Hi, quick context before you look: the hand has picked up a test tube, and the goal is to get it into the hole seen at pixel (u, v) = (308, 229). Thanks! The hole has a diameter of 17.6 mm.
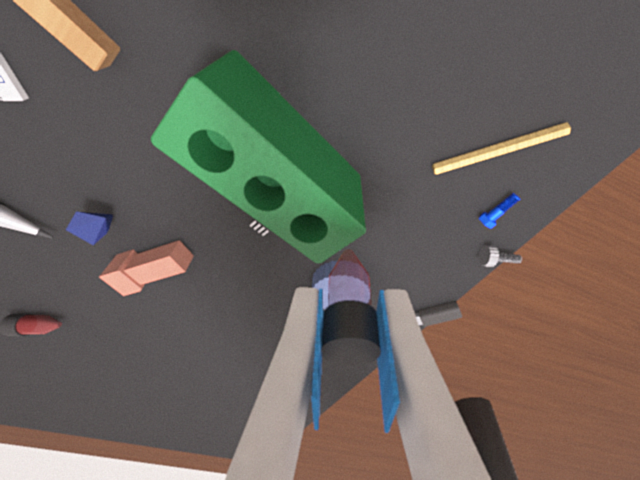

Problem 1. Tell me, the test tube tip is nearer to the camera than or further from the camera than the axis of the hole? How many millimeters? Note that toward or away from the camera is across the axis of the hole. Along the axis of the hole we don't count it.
5 mm further
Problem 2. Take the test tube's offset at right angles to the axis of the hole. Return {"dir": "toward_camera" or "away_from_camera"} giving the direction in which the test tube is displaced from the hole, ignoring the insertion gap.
{"dir": "away_from_camera"}
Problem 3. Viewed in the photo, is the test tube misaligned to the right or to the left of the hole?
Right
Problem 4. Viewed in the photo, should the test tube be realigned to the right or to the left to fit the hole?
Left
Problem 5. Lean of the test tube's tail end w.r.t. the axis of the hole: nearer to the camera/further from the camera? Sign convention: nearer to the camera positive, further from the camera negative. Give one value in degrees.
-2
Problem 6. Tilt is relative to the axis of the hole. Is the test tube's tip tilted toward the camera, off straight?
Yes.
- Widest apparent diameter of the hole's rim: 38 px
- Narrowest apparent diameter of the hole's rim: 30 px
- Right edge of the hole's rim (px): [328, 229]
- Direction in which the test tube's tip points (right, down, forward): [0.04, -0.68, 0.73]
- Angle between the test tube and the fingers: 3 deg
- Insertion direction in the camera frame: [0.04, -0.66, 0.75]
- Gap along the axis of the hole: 9 mm
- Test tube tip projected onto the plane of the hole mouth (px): [347, 239]
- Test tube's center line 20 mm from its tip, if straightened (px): [349, 286]
